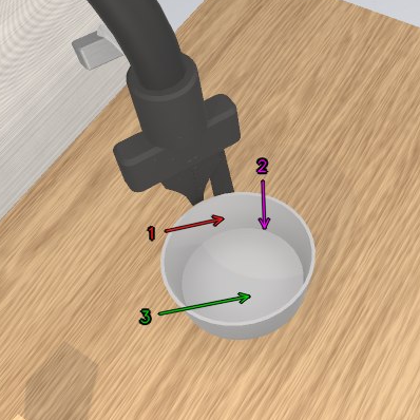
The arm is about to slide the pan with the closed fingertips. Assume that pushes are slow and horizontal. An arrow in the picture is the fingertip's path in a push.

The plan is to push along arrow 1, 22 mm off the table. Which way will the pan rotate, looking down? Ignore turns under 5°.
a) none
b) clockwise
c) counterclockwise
b
